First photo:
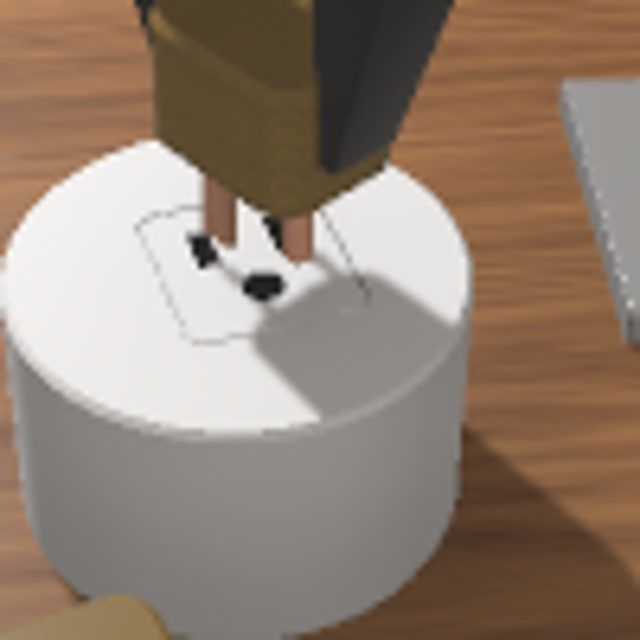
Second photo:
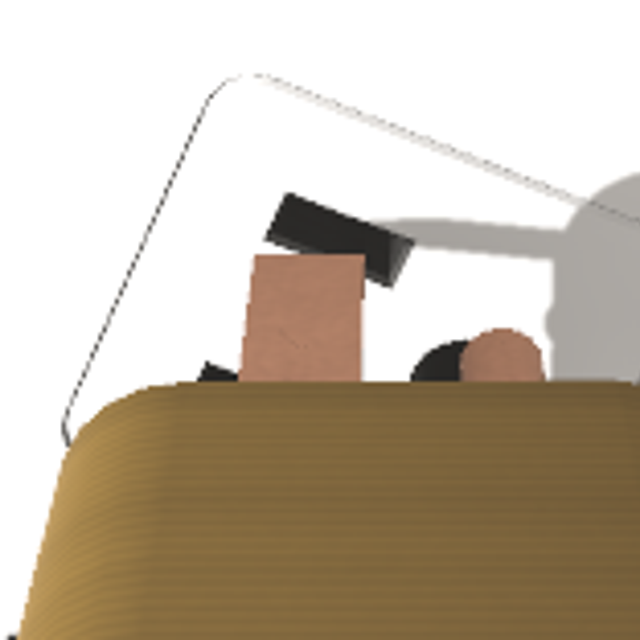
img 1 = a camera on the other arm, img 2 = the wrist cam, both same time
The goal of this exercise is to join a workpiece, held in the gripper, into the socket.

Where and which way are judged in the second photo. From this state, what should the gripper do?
Turn the workpiece 23.9° clockwise, as seen from its back end. Move the workpiece 1.4 mm left and 2.8 mm away from the camera. Then slide it straight in.
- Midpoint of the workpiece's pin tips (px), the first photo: (271, 237)
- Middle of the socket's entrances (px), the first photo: (252, 261)
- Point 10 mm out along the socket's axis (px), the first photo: (251, 212)
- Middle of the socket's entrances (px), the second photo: (376, 355)
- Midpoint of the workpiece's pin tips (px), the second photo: (399, 358)
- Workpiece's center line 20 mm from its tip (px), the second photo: (402, 627)
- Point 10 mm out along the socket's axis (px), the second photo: (375, 470)
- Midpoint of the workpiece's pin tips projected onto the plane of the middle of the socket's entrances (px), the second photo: (399, 314)
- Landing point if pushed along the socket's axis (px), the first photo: (271, 258)
